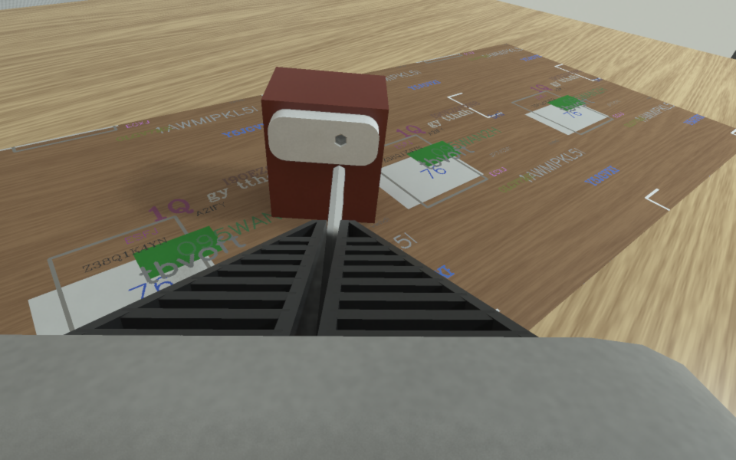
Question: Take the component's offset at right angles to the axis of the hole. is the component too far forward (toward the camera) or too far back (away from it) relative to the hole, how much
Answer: too far forward, 3.1 mm
